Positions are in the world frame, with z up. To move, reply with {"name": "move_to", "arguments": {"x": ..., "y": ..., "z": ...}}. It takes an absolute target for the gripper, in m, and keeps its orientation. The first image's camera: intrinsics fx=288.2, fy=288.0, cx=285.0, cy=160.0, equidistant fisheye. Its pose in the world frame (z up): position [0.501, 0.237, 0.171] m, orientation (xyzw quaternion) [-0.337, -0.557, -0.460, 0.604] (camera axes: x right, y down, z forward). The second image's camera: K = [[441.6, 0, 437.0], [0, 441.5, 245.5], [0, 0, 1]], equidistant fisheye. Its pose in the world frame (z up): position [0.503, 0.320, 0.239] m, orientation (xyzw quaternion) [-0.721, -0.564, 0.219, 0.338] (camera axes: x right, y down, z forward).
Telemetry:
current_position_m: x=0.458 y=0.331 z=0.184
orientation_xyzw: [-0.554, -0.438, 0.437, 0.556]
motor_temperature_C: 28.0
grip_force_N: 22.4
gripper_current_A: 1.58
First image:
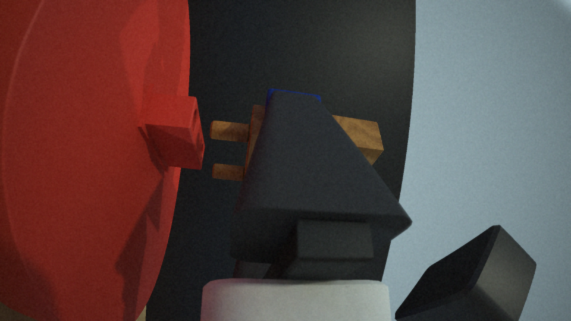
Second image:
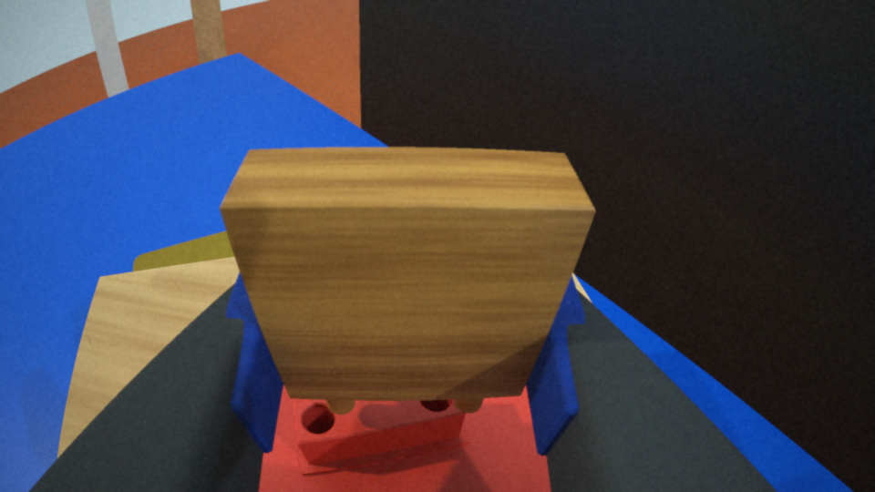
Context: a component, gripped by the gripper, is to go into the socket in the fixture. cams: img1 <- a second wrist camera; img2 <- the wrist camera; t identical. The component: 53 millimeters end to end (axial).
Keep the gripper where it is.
{"name": "move_to", "arguments": {"x": 0.458, "y": 0.331, "z": 0.184}}
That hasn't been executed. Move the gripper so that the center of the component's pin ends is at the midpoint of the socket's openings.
{"name": "move_to", "arguments": {"x": 0.456, "y": 0.326, "z": 0.180}}
